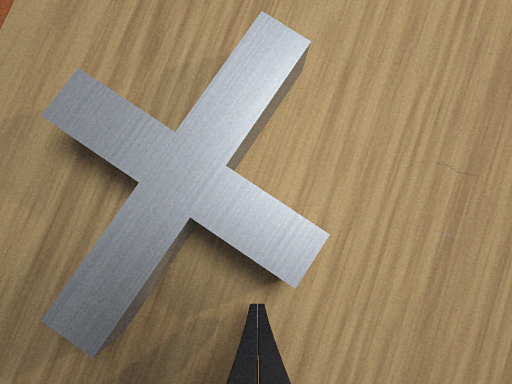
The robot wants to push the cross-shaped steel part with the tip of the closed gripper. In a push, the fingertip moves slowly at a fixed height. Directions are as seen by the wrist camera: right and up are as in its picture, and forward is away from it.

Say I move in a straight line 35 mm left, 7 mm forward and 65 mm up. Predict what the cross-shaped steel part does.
It slides along with almost no turn.

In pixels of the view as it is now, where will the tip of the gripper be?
(172, 145)

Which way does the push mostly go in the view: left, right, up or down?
up

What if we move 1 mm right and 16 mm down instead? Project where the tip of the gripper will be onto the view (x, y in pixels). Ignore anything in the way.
(260, 347)
